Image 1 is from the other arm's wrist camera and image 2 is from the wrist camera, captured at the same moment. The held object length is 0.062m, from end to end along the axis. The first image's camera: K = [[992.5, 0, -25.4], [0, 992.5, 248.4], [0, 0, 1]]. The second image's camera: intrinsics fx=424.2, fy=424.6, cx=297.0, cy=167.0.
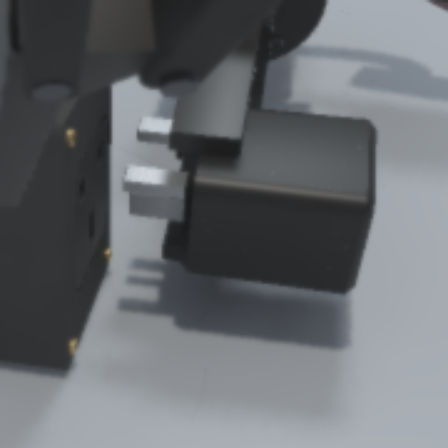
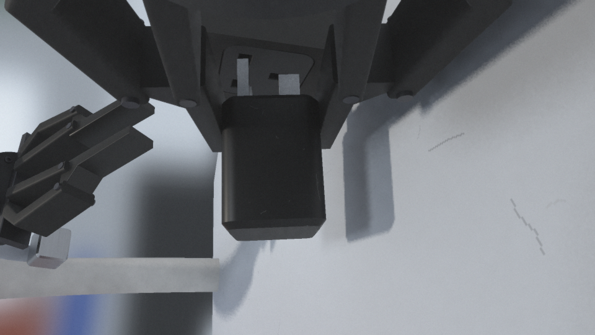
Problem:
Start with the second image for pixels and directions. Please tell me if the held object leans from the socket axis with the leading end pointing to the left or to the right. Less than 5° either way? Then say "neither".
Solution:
neither
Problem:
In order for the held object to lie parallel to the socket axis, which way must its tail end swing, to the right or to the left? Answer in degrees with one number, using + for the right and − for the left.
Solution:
-3
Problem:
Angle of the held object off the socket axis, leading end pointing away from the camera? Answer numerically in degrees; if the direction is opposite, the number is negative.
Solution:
0
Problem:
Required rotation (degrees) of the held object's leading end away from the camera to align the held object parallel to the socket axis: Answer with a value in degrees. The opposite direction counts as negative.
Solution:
0
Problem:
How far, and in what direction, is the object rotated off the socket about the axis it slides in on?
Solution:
12 degrees counterclockwise
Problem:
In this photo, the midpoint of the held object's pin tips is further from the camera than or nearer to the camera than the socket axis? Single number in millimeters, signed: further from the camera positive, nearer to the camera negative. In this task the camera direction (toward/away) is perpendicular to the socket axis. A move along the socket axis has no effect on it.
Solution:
-15
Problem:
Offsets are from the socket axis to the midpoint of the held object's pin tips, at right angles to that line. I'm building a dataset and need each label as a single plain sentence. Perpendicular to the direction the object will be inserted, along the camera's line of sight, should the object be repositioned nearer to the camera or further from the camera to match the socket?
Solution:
It should be repositioned further from the camera.
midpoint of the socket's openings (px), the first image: (92, 201)
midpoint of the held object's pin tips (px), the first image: (131, 179)
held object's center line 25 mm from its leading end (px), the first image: (221, 190)
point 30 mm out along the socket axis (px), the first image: (204, 212)
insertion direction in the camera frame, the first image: [-0.95, -0.11, 0.29]
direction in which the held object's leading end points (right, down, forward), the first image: [-0.96, -0.14, 0.26]
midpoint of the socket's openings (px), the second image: (263, 75)
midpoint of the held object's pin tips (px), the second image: (269, 75)
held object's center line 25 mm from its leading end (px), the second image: (271, 135)
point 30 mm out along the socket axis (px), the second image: (261, 140)
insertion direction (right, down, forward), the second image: [0.00, -0.96, 0.27]
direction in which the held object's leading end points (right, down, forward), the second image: [-0.05, -0.96, 0.27]
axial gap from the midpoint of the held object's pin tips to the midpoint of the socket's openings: 8 mm
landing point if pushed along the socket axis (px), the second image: (269, 57)
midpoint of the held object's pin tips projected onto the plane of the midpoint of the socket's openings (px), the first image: (103, 177)
